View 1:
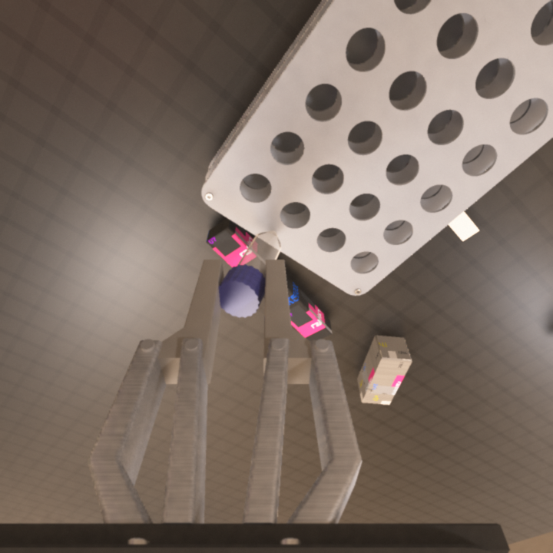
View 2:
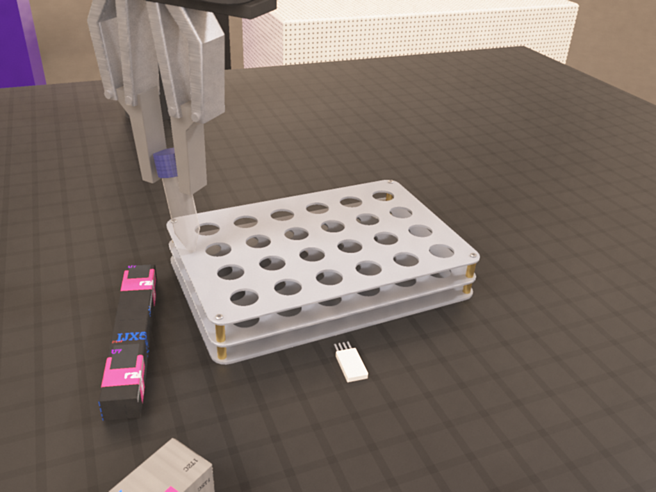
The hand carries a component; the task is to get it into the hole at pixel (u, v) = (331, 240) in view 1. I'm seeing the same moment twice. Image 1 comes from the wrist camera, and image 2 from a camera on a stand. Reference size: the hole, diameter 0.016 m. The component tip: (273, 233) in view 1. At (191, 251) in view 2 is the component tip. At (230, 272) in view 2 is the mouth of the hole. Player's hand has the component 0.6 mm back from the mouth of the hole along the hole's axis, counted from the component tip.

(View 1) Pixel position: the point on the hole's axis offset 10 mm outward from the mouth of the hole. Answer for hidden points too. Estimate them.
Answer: (333, 250)

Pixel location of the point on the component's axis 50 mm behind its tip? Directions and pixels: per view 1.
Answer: (245, 284)

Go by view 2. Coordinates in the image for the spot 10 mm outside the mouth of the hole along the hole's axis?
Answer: (229, 257)

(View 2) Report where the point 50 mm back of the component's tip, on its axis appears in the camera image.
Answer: (174, 171)

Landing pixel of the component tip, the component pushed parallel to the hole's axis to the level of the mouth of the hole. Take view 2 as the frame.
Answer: (192, 252)

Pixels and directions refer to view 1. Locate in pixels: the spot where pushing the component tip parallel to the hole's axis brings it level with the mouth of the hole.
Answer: (273, 233)

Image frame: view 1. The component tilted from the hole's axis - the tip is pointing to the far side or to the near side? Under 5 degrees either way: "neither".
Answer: far side

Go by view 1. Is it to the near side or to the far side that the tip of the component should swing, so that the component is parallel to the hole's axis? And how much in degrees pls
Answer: near side, 7 degrees

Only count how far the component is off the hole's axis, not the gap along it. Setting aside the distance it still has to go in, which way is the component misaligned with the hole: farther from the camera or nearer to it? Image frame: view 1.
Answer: Nearer

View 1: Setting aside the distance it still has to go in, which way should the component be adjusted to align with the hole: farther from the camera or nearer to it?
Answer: Farther

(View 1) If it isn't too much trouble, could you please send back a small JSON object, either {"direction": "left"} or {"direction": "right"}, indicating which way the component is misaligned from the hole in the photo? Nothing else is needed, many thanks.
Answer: {"direction": "left"}

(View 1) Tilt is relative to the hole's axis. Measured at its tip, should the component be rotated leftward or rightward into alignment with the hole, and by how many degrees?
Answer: Leftward, 13°

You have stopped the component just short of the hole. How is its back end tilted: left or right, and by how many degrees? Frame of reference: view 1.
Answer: Left, 13°
